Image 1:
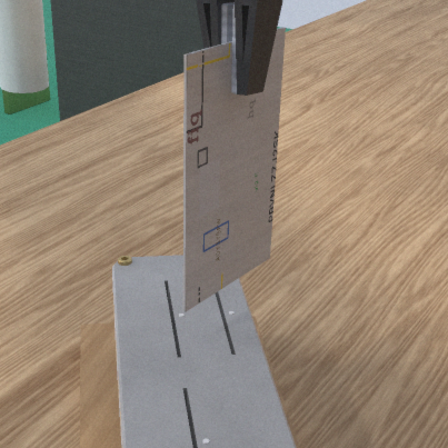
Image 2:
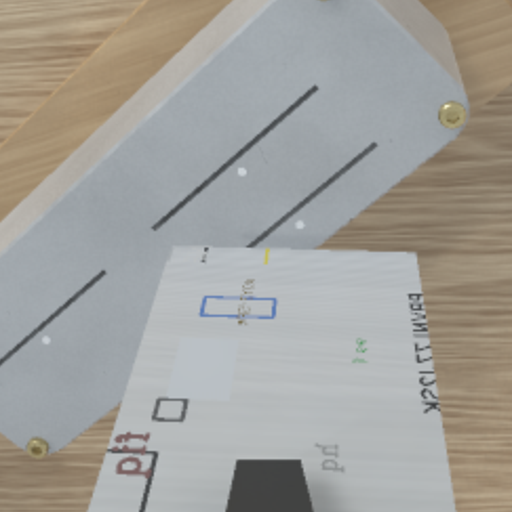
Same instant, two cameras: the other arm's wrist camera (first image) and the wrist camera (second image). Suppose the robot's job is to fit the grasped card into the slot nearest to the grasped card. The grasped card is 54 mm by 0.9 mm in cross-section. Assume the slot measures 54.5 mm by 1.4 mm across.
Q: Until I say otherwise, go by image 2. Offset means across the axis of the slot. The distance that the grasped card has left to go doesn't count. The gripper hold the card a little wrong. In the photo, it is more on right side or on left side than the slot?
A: Right side

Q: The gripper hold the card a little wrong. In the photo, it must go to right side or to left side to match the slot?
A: Left side

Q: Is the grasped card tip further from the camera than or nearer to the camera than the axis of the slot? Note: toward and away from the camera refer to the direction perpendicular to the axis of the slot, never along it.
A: Further

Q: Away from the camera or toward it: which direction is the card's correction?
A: Toward the camera.

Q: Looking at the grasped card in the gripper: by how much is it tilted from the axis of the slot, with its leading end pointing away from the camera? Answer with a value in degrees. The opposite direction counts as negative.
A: 1

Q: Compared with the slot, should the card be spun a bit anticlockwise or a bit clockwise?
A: anticlockwise

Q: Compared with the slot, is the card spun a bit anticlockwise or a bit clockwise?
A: clockwise
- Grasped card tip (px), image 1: (229, 283)
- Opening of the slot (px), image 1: (222, 313)
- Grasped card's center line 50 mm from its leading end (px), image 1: (234, 151)
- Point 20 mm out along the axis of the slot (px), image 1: (224, 266)
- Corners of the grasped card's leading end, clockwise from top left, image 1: (185, 310), (266, 259), (268, 259), (187, 311)
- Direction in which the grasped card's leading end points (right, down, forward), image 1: [-0.02, 0.85, 0.53]
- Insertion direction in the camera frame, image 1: [-0.02, 0.84, 0.54]
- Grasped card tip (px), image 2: (292, 250)
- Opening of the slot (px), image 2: (289, 214)
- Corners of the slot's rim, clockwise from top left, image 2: (210, 276), (370, 144), (375, 148), (214, 279)
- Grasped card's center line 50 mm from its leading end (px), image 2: (279, 403)
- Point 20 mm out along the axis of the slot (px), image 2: (283, 261)
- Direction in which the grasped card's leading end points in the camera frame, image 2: [0.09, -0.36, 0.93]
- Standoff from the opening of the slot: 1.29 cm
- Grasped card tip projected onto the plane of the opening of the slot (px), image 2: (295, 220)
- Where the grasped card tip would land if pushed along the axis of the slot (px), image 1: (227, 313)

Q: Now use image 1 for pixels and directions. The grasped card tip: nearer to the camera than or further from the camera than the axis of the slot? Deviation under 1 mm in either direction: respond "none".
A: none

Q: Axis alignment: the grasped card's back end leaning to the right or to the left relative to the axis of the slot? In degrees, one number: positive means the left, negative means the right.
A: 0
